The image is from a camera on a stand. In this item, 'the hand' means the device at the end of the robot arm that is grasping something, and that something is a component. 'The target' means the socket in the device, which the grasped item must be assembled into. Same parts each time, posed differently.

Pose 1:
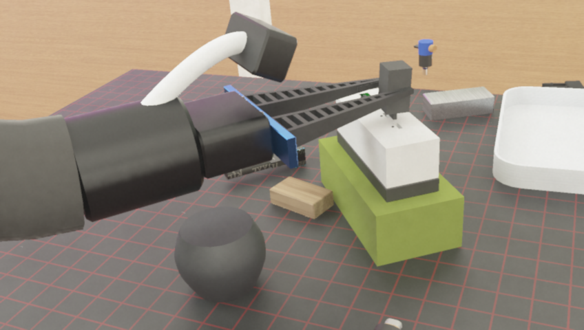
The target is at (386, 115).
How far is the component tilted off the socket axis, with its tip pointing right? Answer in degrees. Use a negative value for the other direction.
-4
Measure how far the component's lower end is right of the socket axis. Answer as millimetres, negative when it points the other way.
+4.6
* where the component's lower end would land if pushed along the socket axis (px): (392, 119)

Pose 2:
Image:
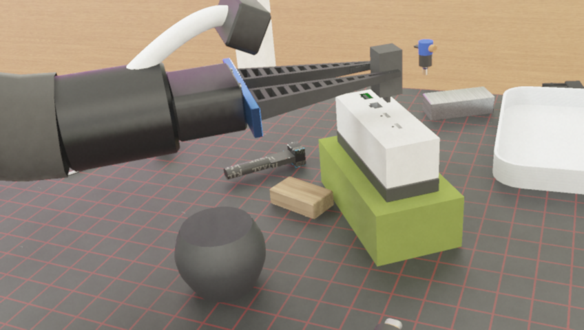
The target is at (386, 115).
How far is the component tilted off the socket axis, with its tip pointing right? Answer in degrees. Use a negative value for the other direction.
0
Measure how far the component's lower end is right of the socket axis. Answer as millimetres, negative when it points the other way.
0.0
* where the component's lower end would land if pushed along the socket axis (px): (386, 115)

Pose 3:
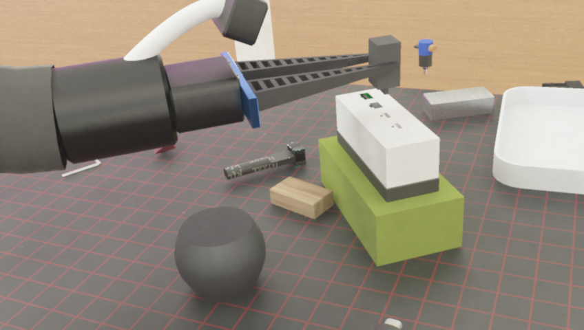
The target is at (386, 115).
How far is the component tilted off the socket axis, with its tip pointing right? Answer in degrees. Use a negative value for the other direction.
-1
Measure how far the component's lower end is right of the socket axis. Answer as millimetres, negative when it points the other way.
-1.9
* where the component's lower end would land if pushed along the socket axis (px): (384, 114)

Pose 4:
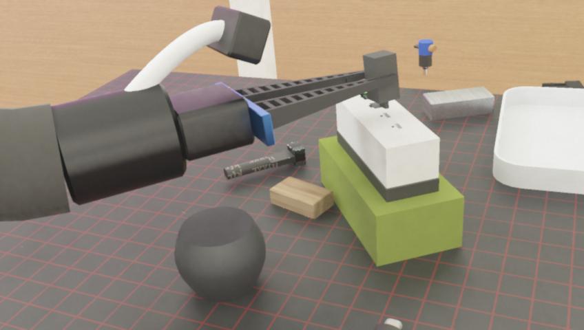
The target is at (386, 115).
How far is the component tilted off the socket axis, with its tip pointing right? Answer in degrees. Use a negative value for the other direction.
+5
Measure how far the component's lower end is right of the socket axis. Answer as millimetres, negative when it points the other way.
-1.7
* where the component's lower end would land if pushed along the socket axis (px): (384, 117)

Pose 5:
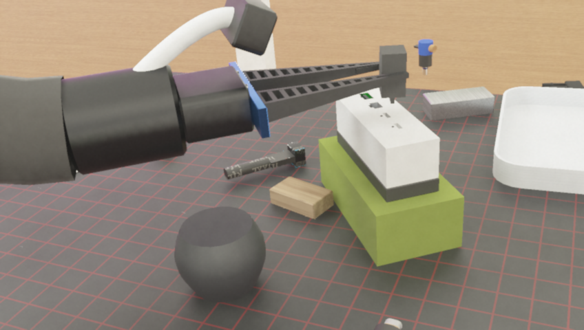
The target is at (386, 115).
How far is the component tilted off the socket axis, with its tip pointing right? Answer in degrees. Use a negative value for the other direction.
-2
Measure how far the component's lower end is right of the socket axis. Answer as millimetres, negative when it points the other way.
+4.1
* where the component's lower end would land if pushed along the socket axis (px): (392, 114)
